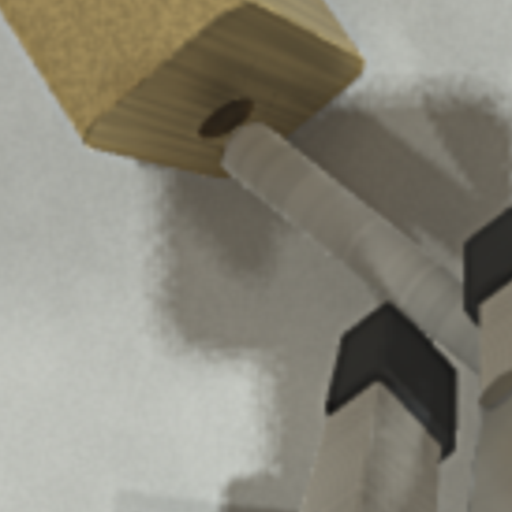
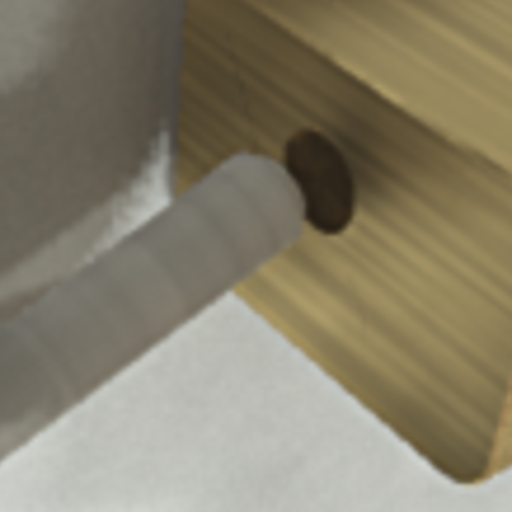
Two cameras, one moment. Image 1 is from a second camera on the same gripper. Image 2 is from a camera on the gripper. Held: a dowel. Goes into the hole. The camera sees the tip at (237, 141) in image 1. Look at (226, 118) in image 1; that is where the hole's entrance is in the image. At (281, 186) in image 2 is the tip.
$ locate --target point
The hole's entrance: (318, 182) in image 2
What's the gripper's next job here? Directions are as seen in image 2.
Swing the dowel's tail end 13 degrees up in the image and 11 degrees towards the camera, pivoting on its tip. Shift the dowel 0.8 mm down in the image. Then guide it straight in.
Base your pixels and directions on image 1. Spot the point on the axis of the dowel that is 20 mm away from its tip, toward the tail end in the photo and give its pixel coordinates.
(346, 228)
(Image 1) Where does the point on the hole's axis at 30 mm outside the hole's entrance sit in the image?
(347, 299)
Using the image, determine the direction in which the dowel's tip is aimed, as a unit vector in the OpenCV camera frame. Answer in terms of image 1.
[-0.75, -0.61, 0.25]
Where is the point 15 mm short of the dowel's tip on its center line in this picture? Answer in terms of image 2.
(127, 300)
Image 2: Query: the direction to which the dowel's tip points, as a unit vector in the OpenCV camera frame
[0.79, -0.60, 0.11]
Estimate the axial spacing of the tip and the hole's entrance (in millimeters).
3.2
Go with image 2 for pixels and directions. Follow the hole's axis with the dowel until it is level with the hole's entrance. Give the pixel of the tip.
(315, 172)
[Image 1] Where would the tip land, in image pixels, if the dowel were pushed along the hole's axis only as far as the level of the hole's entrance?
(225, 122)
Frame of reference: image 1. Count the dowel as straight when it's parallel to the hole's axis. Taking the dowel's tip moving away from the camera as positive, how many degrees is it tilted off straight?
7°
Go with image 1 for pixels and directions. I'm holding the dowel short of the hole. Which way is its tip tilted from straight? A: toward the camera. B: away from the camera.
B
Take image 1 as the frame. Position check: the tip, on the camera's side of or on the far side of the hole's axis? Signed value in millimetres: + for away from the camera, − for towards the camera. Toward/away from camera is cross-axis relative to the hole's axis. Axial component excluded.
0.7
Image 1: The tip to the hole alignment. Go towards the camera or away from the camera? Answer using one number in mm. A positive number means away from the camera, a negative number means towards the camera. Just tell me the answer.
-0.7
